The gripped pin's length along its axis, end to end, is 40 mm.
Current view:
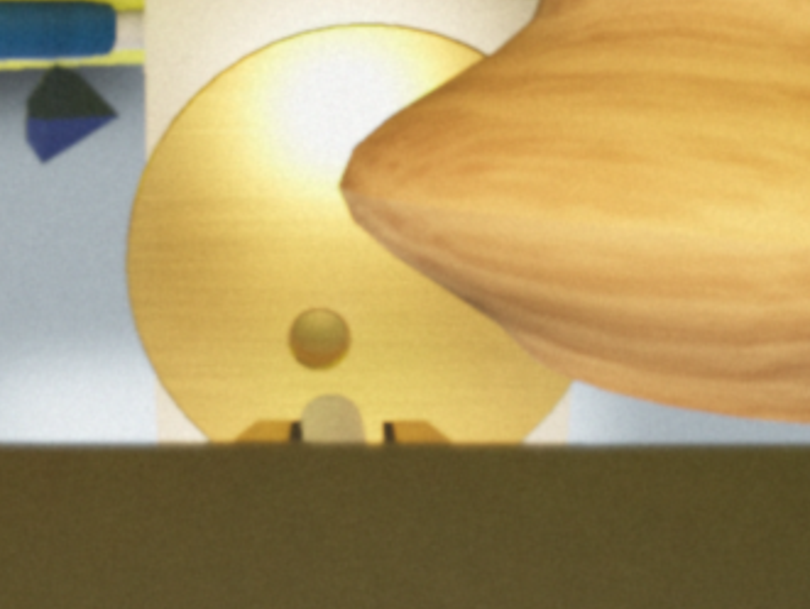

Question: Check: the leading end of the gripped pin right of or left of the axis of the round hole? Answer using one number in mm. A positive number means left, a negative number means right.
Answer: -2.6
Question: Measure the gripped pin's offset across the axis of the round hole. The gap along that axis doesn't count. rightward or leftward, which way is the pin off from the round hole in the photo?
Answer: rightward
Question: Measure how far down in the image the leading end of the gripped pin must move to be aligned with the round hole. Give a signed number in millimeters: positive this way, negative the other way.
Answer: -4.0
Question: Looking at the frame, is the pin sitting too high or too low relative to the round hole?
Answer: Too low
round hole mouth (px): (319, 339)
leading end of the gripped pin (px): (330, 424)
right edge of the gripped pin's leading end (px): (362, 423)
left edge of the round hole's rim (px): (291, 339)
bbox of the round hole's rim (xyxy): [291, 312, 347, 366]
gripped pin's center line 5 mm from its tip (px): (332, 434)
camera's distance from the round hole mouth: 20.6 cm
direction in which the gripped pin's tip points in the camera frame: [-0.07, -0.32, 0.94]
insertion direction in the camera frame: [-0.01, -0.31, 0.95]
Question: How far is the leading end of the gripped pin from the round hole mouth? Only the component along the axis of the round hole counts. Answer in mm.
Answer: Unclear from nearly end-on: about 34 to 56 mm. A look from the side would settle it.
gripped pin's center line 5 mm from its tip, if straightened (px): (330, 433)
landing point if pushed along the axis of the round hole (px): (333, 359)
